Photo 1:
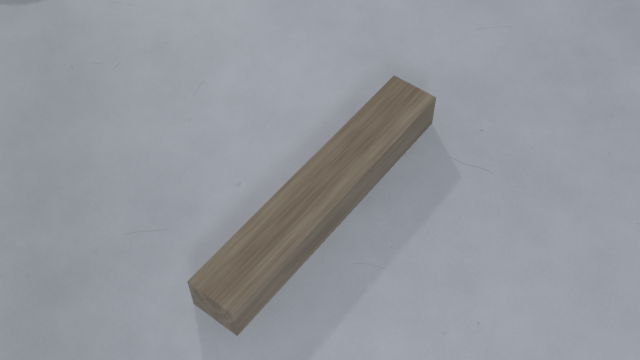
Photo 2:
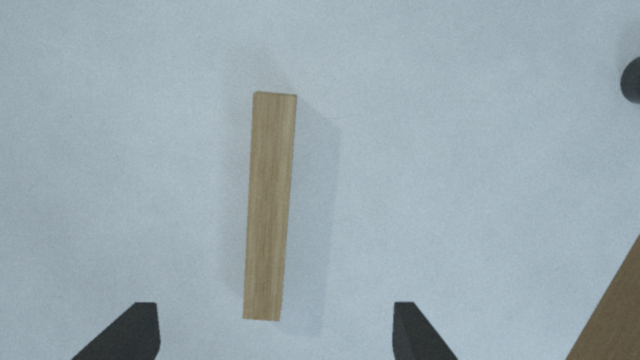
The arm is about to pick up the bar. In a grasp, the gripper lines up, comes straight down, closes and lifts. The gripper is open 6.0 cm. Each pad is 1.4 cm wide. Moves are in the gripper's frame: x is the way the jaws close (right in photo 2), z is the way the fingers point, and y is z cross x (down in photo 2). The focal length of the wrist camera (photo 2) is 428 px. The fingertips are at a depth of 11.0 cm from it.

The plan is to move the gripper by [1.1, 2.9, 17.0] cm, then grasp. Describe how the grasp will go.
A finger hits the bar on the way in.

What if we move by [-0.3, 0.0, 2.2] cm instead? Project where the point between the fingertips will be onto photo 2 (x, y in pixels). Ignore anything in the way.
[271, 279]

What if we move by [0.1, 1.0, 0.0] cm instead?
[279, 354]

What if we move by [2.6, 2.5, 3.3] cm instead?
[359, 330]

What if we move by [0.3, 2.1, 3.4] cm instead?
[294, 317]

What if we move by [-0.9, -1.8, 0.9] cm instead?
[244, 242]

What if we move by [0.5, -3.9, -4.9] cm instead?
[275, 279]
